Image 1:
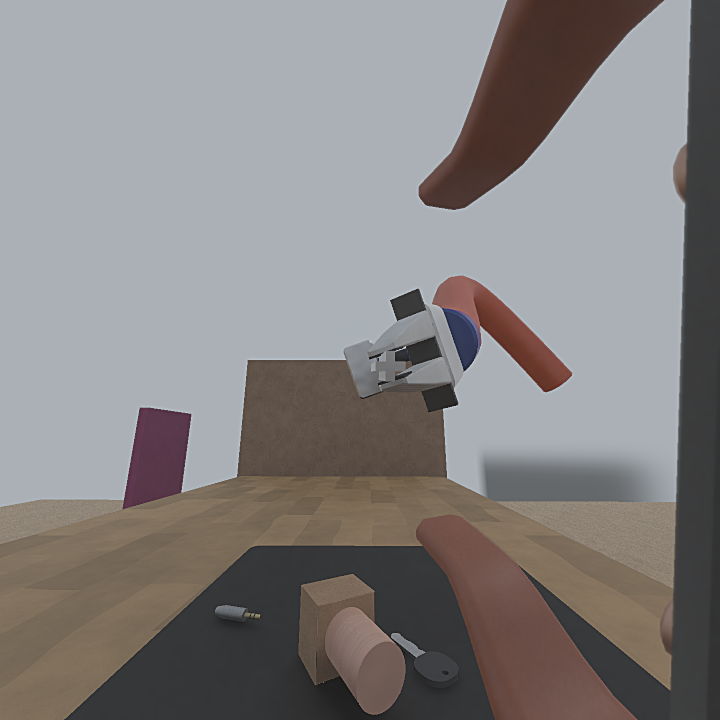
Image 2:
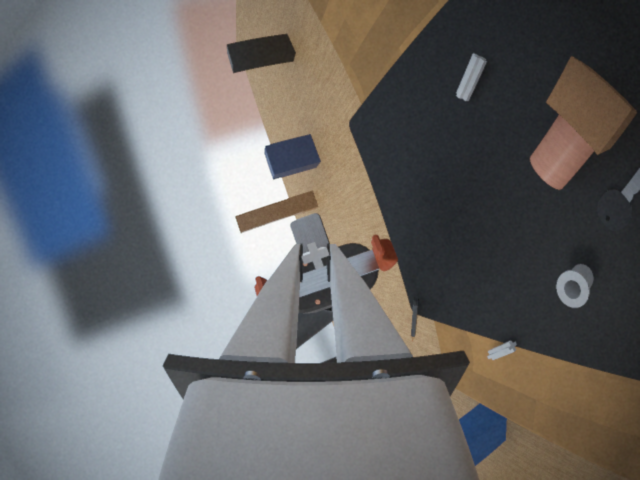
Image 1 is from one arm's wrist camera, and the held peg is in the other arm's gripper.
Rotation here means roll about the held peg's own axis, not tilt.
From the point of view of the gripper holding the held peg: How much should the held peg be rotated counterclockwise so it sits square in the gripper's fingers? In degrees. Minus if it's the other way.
-19
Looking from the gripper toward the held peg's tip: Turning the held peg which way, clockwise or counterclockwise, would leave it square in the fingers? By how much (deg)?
19° clockwise
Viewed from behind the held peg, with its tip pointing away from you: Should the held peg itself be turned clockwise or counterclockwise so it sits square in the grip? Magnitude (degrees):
19° clockwise
